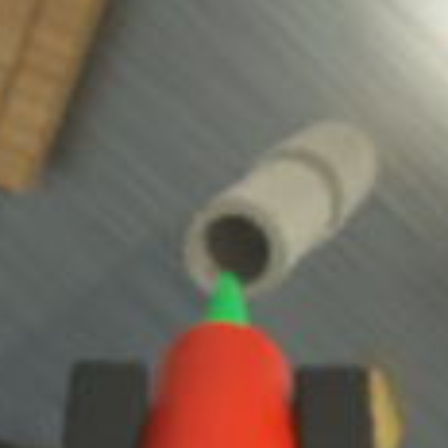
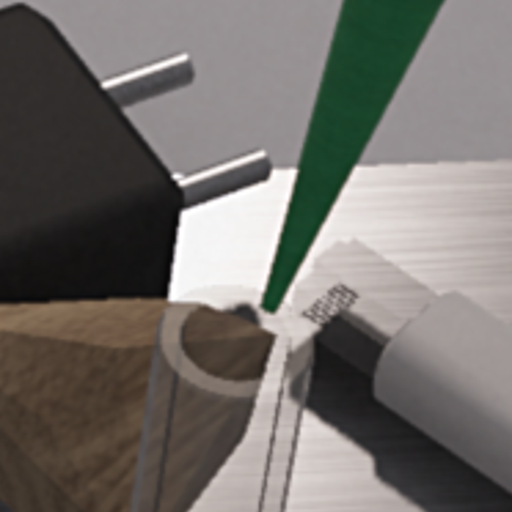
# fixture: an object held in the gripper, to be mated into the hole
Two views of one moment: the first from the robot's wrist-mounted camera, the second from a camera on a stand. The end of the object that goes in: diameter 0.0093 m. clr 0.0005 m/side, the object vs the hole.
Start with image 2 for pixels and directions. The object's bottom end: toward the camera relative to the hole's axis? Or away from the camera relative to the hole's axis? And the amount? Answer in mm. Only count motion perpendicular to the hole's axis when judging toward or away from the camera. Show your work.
Image 2: tip at (268, 307), hole at (235, 339)
Image 1: tip at (226, 279), hole at (233, 251)
Let g be the gap along the axis, d the offset away from image 2's camera, and s the offset to the right in image 2
s ≈ 2.6 mm
In image 2 it looks 3.4 mm out along the axis: 0.67 g + 0.74 d = 3.4
In image 1 it looks 3.2 mm out along the axis: 0.24 g - 0.95 d + 0.18 s = 3.2
Solving: g = 6.5 mm, d = -1.2 mm
=> toward, 1.2 mm

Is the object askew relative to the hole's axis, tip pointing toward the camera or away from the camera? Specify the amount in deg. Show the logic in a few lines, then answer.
If it were straight, the object would be seen about 43° from end-on
It's seen about 50° from end-on
Its rear end leans 50 - 43 = 7° away from the camera, so its tip points toward the camera
=> toward, 7 degrees
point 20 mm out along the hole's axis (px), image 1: (205, 275)
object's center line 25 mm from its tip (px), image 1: (224, 332)
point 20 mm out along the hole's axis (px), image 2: (259, 191)
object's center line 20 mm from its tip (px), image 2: (332, 148)
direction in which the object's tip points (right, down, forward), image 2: [-0.26, 0.73, 0.63]
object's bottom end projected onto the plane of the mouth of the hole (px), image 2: (260, 354)
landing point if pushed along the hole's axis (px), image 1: (235, 271)
